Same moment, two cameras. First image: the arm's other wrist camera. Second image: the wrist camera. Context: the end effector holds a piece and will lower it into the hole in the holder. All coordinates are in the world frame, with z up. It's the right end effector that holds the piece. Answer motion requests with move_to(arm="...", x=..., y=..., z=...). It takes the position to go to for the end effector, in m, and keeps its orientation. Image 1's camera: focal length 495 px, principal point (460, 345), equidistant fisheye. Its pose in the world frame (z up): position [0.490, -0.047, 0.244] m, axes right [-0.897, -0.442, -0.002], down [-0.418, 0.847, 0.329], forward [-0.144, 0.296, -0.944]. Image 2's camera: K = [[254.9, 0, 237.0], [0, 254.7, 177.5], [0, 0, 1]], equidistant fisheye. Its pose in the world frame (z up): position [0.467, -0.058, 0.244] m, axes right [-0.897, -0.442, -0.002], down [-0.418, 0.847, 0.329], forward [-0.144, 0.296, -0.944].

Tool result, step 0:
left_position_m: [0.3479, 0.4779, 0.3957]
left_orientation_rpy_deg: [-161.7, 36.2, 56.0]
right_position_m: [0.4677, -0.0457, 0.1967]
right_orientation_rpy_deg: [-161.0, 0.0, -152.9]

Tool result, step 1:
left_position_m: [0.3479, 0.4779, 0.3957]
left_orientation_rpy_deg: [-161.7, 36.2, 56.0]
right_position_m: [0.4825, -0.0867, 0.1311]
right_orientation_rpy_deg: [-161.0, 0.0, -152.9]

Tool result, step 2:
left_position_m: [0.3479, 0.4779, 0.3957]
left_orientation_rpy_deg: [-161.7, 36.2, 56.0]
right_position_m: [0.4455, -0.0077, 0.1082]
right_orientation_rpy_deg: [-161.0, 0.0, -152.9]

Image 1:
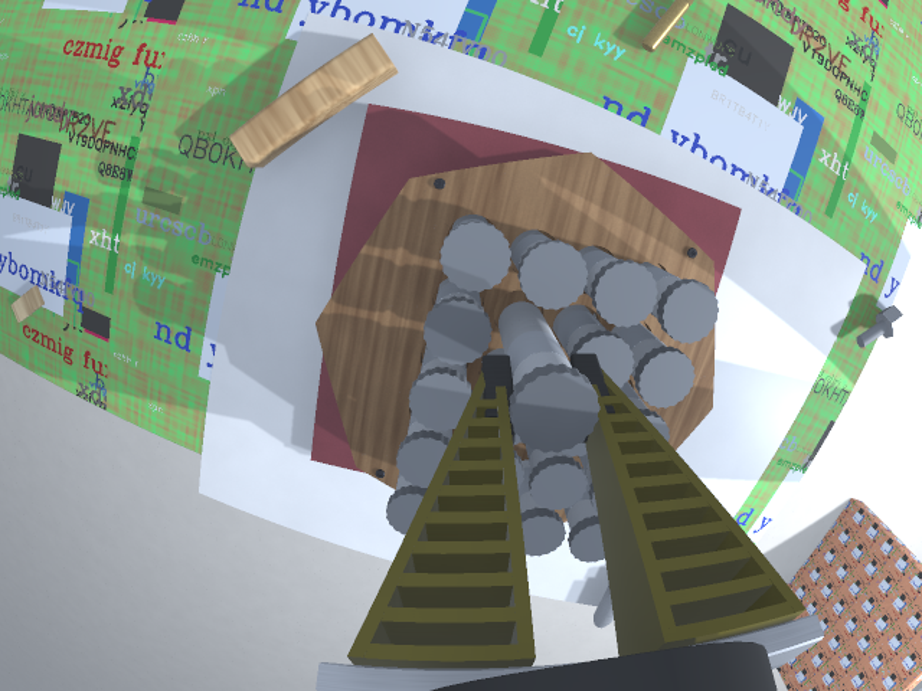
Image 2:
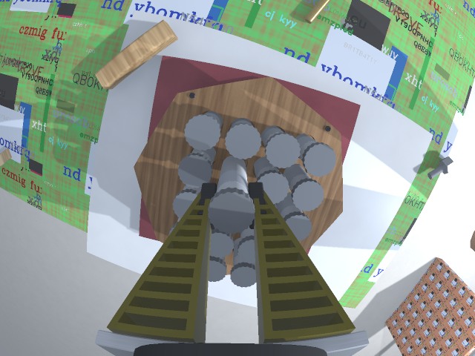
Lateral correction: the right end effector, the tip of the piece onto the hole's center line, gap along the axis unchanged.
move_to(arm="right", x=0.4450, y=-0.0079, z=0.1082)
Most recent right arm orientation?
[-161.0, 0.0, -152.9]
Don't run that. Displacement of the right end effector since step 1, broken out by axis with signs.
[-0.0370, 0.0790, -0.0229]
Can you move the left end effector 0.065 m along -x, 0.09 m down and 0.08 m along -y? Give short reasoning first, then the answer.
Now at [0.3479, 0.4779, 0.3957]
Move by [-0.0650, -0.0800, -0.0900]
x: 0.3479 - 0.0650 = 0.2829
y: 0.4779 - 0.0800 = 0.3979
z: 0.3957 - 0.0900 = 0.3057
So: move_to(arm="left", x=0.2829, y=0.3979, z=0.3057)
